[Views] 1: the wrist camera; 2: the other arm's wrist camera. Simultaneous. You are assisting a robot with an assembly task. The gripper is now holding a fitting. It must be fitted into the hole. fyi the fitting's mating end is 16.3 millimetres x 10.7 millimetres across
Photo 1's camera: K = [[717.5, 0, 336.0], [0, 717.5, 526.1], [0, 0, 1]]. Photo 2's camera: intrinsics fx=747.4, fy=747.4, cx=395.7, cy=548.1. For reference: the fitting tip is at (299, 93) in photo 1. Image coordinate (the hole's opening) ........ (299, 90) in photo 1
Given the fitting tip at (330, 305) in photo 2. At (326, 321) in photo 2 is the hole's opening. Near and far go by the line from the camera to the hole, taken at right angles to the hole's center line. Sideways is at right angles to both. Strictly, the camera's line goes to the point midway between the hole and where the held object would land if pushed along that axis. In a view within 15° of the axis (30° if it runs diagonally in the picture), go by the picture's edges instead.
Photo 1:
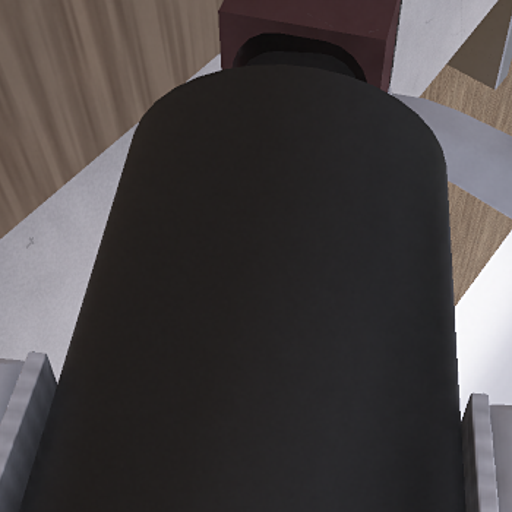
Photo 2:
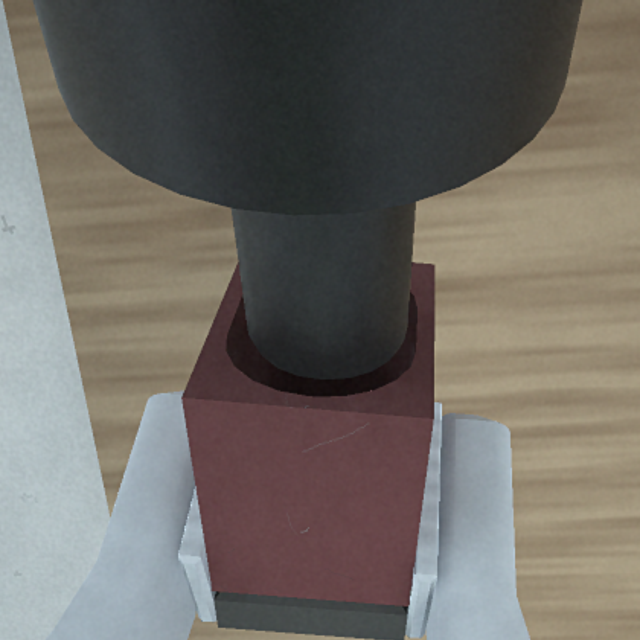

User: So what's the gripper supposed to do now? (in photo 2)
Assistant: Swing the fitting's back end 2° right and 7° away from the camera, pivoting on its tip. Twist it 3° clockwise, as seen from its back end. Then push it straight in.
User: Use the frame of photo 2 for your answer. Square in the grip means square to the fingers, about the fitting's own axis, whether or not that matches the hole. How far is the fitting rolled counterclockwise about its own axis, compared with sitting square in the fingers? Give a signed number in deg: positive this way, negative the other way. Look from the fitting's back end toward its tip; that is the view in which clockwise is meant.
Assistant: +3
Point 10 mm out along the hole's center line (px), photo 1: (284, 132)
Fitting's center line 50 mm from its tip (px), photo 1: (264, 387)
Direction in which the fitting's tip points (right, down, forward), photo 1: [0.04, -0.87, 0.49]
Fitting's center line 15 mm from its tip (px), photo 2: (322, 67)
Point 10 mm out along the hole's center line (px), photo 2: (327, 174)
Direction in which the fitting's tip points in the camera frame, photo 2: [-0.04, 0.60, 0.80]
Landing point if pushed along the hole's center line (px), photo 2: (330, 322)
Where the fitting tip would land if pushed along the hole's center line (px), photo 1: (300, 88)
